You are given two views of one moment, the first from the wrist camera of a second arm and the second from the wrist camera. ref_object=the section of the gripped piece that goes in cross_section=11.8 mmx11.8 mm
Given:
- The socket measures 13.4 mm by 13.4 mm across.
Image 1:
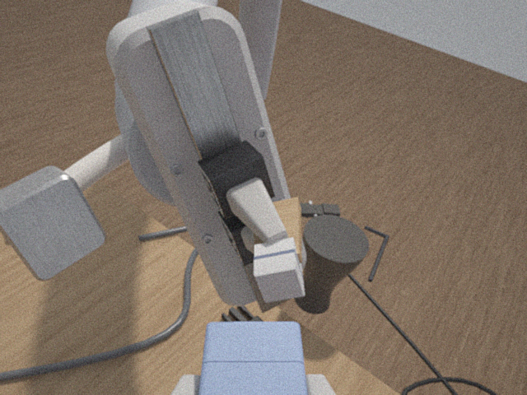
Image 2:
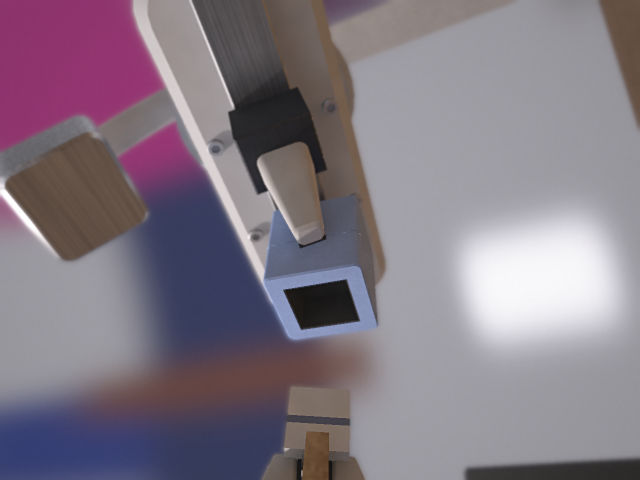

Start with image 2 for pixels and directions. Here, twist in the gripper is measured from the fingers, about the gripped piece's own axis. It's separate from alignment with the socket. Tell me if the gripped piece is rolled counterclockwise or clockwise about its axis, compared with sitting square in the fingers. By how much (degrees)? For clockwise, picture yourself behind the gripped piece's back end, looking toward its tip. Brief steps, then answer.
Across its tip, its midline runs from (292, 400) to (347, 404)
Square in the fingers, that would run from (292, 400) to (347, 404)
So it's rolled about 0°
Answer: 0 deg
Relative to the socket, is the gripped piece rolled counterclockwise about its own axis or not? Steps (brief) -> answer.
Across its tip, its midline runs from (292, 400) to (347, 404)
Matched to the socket, that would run from (293, 404) to (346, 400)
So it's rolled about 16° clockwise
Answer: no
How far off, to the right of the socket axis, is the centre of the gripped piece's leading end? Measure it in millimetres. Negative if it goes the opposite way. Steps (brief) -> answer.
Tip at (319, 402), socket at (322, 305)
Gap along the axis ≈ 19.0 mm
Pushed straight in, it lands at (321, 328)
Its miss has a component of 0.7 px left
Scale that way ≈ 4.43 px/mm
Offset = 0.7 / 4.43 = 0.2 mm
Answer: -0.2
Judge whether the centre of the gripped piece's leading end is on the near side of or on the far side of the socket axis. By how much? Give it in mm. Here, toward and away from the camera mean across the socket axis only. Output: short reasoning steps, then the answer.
Image 2: tip at (319, 402), socket at (322, 305)
Image 1: tip at (279, 286), socket at (253, 350)
Let g be the gap along the axis, d the offset away from image 2's camera, and s the offset to the right in image 2
s ≈ -0.2 mm
In image 2 it looks 19.5 mm out along the axis: 0.75 g + 0.66 d = 19.5
In image 1 it looks 7.5 mm across the axis (right is positive): 0.96 d + 0.27 s = 7.5
Solving: g = 19.1 mm, d = 7.9 mm
Answer: far side, 7.9 mm
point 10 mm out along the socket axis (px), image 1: (253, 317)
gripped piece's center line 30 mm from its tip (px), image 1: (276, 219)
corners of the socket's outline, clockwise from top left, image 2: (284, 290), (345, 280), (358, 320), (301, 329)
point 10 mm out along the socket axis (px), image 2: (321, 342)
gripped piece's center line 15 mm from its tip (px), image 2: (315, 477)
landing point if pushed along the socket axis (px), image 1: (284, 344)
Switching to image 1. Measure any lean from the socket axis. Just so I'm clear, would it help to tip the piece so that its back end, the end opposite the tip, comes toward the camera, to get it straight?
No
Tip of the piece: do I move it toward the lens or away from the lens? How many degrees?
Toward the lens, 2°
